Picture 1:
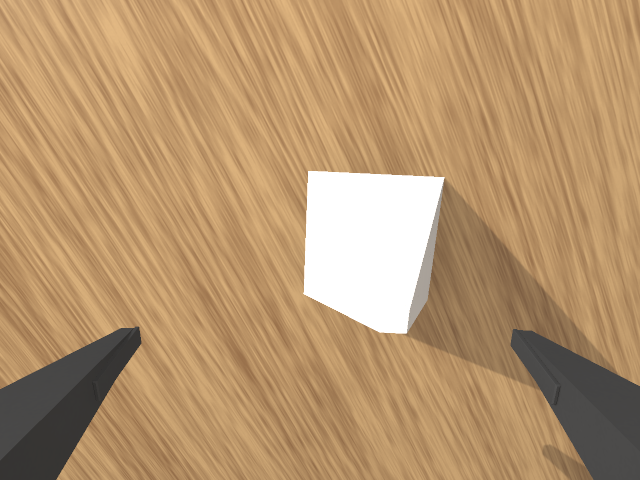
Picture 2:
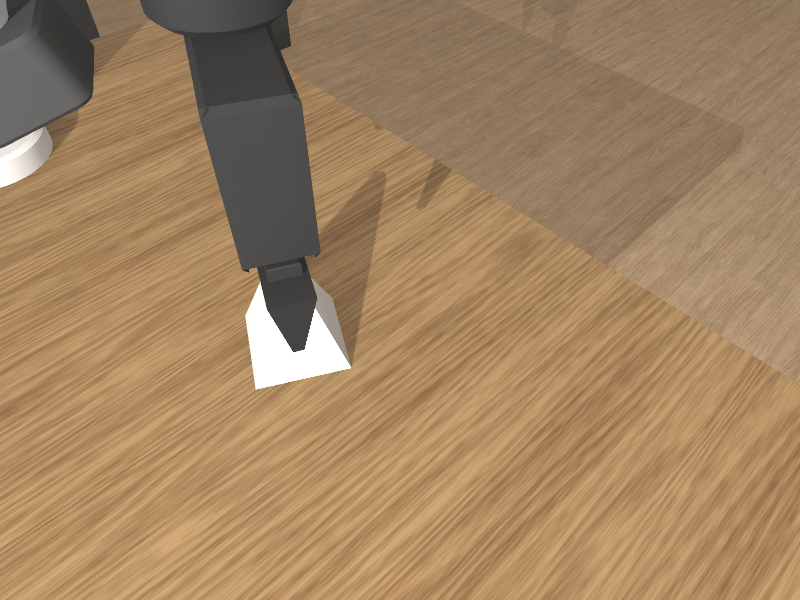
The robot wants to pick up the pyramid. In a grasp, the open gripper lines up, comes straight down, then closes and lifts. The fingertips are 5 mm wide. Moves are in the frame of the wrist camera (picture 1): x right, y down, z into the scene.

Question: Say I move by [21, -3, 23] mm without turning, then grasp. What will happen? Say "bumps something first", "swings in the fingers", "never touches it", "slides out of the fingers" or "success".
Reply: success
